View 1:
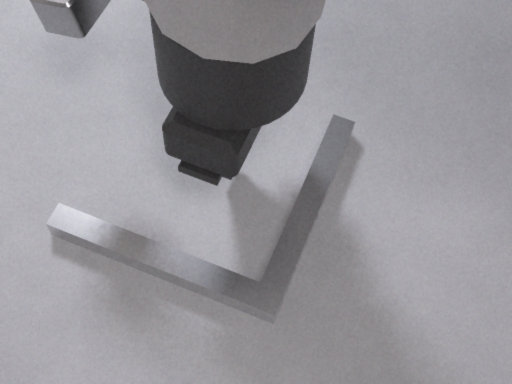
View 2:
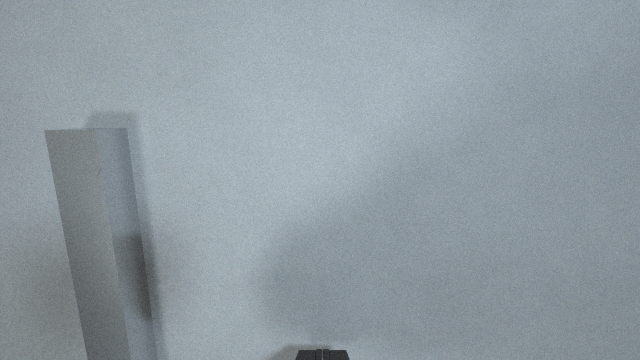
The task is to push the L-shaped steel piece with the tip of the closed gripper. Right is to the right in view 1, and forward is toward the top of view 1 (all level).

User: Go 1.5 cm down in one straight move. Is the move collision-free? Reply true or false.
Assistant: false
